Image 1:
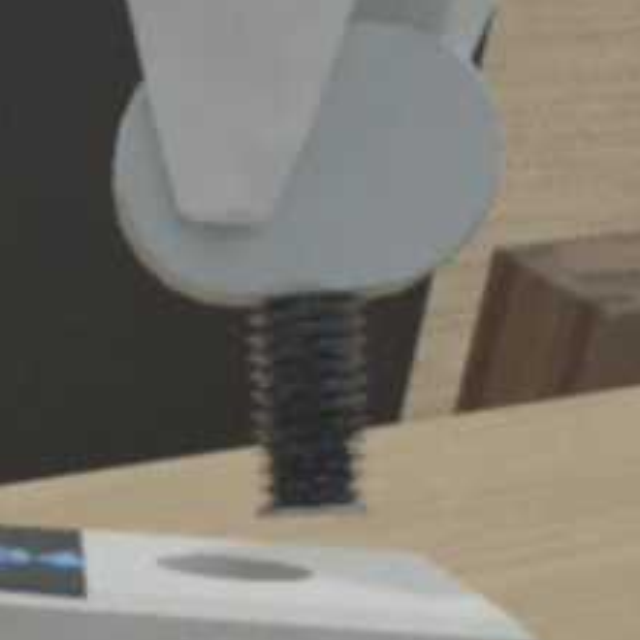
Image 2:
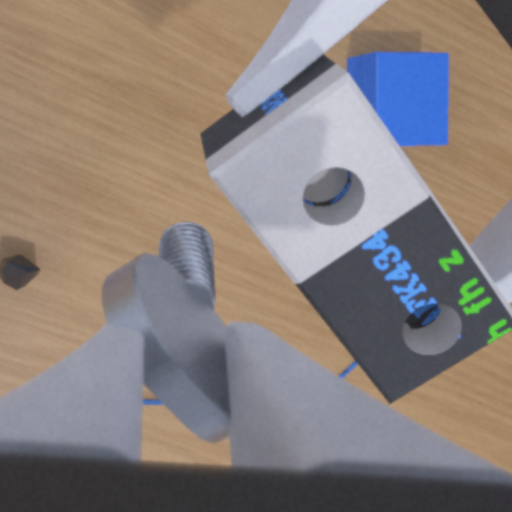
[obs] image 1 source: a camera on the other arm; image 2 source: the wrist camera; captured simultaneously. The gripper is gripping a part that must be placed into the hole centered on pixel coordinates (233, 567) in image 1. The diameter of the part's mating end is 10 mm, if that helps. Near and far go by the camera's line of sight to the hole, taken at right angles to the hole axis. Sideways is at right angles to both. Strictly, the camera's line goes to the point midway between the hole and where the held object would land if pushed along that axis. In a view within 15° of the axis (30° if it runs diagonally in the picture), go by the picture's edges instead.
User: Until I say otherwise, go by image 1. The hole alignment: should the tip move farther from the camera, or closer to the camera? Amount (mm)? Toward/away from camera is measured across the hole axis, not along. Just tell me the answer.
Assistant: Closer, 27 mm
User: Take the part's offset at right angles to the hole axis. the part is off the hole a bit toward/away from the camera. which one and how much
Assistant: away, 27 mm
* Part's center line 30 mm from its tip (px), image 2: (184, 350)
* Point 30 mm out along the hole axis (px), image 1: (278, 116)
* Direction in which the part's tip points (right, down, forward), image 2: [0.06, -0.50, 0.86]
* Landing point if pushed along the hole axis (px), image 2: (186, 241)
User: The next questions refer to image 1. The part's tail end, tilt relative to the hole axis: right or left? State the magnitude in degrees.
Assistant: Left, 7°
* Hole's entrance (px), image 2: (333, 196)
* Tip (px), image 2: (186, 243)
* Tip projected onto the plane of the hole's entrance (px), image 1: (311, 526)
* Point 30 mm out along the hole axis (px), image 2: (378, 264)
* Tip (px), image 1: (312, 515)
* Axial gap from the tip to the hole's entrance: 1 mm
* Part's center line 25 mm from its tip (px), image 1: (303, 215)
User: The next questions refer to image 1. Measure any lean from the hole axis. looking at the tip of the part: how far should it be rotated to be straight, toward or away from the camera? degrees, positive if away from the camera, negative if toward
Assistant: +7°
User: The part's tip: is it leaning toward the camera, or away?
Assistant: toward
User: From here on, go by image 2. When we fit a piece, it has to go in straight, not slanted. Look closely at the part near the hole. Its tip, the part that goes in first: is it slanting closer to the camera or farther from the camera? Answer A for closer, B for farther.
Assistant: A
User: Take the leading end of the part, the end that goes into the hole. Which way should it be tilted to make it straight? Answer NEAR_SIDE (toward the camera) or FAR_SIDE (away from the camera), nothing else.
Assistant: FAR_SIDE
